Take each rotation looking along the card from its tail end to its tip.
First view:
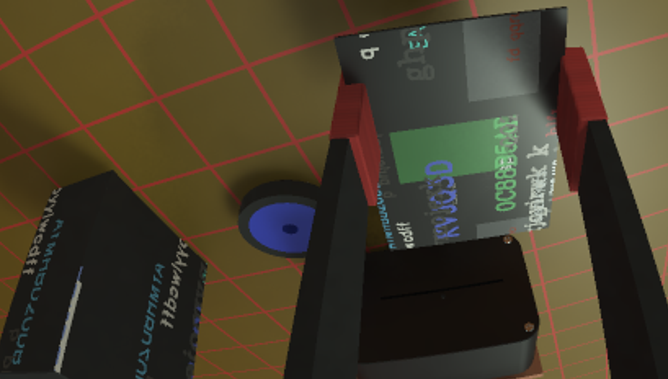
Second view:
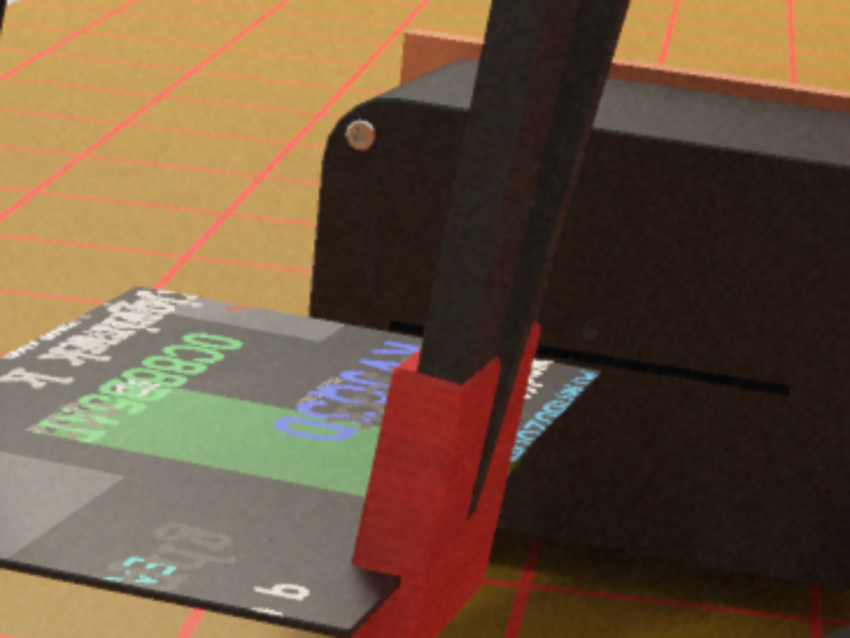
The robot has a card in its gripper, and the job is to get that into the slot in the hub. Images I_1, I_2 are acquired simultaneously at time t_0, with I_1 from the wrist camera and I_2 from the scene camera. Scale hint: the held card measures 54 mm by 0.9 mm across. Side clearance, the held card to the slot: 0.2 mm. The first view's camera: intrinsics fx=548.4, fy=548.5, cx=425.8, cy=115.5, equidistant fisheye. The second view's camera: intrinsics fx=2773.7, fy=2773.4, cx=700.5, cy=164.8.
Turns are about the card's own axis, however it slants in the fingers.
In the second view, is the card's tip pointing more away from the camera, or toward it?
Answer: Away
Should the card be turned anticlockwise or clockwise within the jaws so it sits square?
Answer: Clockwise
